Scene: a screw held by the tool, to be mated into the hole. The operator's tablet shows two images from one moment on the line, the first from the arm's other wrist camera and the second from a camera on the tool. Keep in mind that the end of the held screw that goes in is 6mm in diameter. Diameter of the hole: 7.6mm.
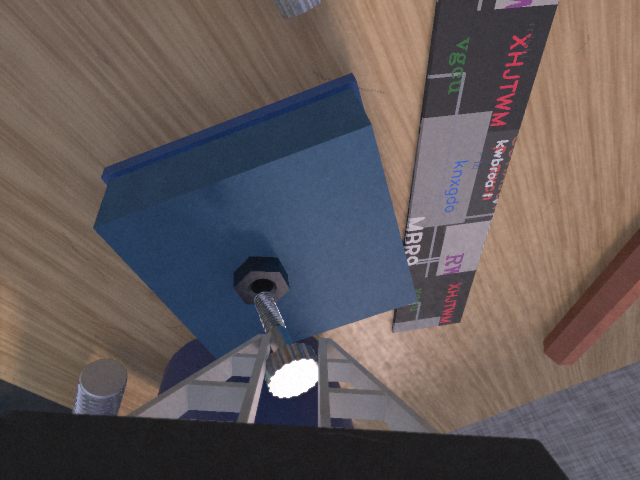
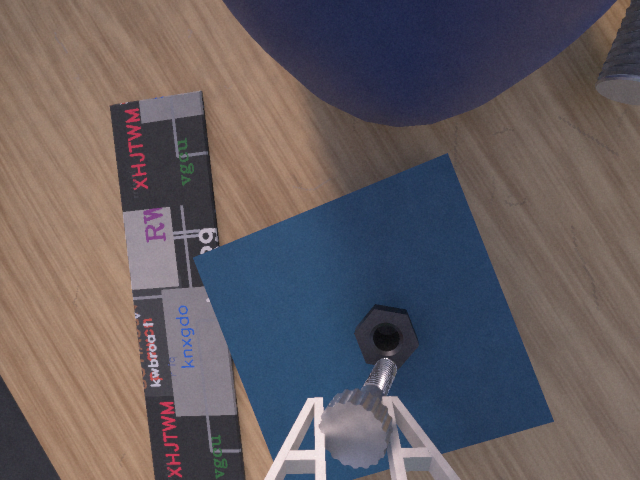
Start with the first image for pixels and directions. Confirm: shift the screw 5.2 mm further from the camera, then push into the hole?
Not yet. Swing the screw's back end 12° to the left and 6° further from the camera, pivoting on its tip. Then make that move, and push it straight in.
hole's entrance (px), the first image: [262, 288]
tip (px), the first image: [262, 298]
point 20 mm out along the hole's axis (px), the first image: [266, 339]
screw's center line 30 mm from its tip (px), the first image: [294, 375]
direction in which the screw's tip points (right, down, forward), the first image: [-0.37, -0.55, 0.75]
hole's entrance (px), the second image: [386, 339]
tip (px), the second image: [386, 368]
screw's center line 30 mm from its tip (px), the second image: [353, 432]
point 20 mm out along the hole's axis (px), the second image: [385, 363]
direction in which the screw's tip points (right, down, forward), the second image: [0.36, -0.17, 0.92]
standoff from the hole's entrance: 8.6 mm
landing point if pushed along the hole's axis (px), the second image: [387, 357]
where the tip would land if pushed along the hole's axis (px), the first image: [261, 277]
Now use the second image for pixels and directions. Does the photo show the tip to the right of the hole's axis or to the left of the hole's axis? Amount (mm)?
right, 0.4 mm
